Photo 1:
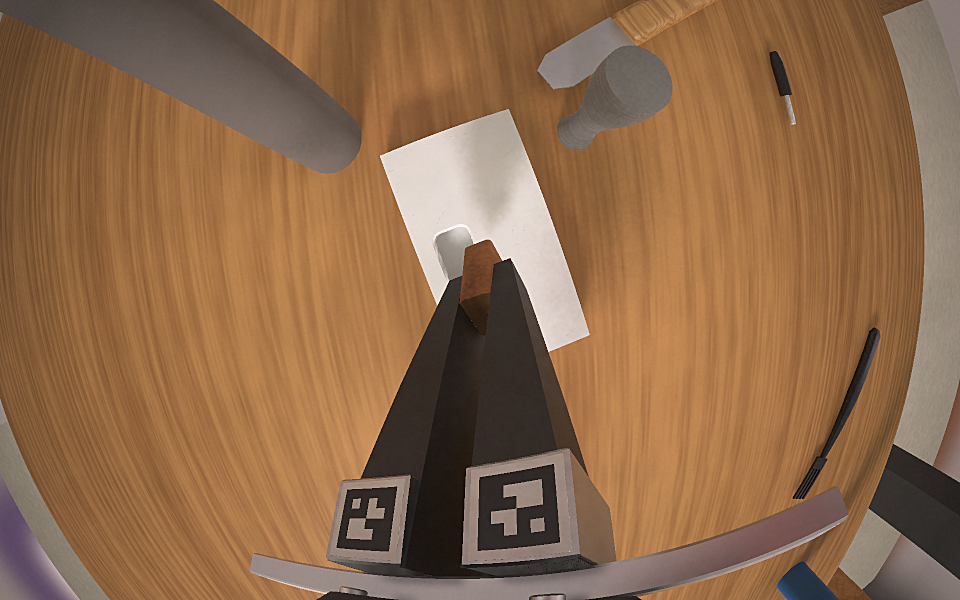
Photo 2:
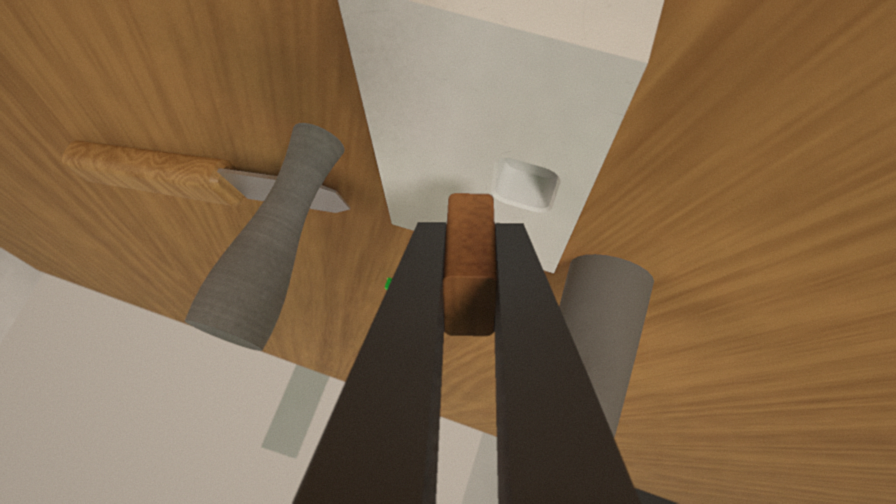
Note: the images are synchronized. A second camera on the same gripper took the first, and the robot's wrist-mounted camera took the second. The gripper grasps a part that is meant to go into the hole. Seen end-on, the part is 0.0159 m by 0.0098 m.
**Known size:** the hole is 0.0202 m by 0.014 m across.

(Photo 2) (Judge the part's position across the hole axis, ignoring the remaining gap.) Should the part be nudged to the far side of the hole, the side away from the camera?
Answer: Yes

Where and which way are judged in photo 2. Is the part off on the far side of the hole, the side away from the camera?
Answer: No

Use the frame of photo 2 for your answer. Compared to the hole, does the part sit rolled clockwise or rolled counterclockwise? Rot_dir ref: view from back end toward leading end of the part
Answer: counterclockwise

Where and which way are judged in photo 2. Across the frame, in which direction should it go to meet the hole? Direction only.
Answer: right

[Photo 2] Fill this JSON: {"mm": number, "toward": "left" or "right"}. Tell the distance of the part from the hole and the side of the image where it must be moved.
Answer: {"mm": 8.9, "toward": "right"}

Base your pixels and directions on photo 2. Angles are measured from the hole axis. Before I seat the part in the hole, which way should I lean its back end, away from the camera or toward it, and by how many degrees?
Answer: Away from the camera, by 30 degrees.

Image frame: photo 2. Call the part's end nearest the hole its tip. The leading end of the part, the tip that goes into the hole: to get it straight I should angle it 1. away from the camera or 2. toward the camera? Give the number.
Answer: 2

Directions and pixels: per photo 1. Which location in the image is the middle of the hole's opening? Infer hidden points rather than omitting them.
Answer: (458, 254)

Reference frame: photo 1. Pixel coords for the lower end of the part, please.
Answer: (486, 260)

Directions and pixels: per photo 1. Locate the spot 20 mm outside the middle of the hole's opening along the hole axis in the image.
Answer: (458, 258)

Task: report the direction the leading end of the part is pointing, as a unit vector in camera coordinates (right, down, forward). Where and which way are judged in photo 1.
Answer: [0.02, -0.65, 0.76]

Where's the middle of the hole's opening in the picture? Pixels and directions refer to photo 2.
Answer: (524, 187)

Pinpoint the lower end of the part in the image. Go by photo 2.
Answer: (470, 222)

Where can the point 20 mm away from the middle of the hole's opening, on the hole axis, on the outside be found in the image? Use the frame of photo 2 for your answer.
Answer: (499, 262)

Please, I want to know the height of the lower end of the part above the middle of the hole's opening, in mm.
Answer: 14.8 mm

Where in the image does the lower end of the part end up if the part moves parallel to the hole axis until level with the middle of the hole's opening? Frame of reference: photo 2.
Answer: (490, 167)

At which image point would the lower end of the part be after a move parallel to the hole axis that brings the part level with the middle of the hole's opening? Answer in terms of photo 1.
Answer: (484, 257)

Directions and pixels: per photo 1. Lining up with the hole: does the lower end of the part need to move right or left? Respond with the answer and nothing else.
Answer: left

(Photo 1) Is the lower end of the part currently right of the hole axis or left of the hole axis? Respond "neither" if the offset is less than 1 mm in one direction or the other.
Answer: right
